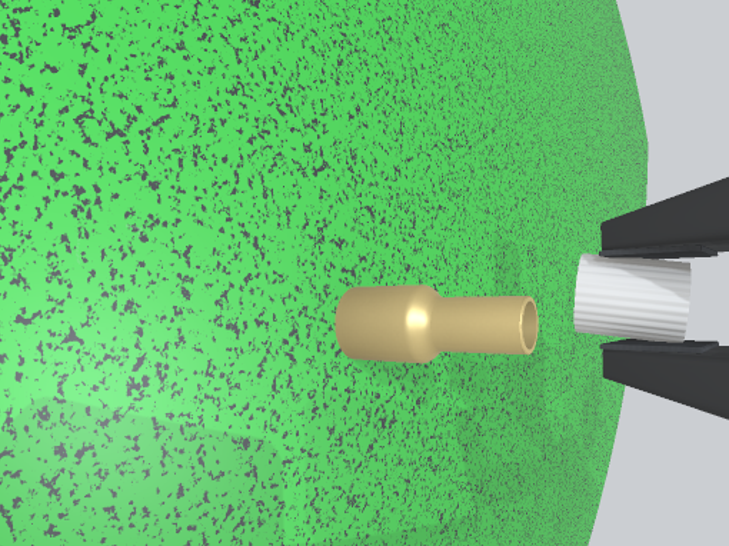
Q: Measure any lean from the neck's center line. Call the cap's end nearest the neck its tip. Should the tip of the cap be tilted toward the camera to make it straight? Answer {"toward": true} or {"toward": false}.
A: {"toward": false}
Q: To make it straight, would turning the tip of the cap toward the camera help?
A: No
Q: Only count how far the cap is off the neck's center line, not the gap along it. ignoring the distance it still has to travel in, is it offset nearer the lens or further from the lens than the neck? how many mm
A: further from the lens, 16 mm
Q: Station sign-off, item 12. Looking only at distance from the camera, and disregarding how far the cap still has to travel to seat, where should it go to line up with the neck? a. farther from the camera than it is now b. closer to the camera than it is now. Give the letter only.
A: b
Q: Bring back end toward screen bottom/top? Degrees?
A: Toward screen top, 6°
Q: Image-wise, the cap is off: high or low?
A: High
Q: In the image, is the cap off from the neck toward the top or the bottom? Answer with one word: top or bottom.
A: top
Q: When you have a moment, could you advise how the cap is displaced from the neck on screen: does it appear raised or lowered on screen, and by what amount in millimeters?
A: Raised, 7 mm
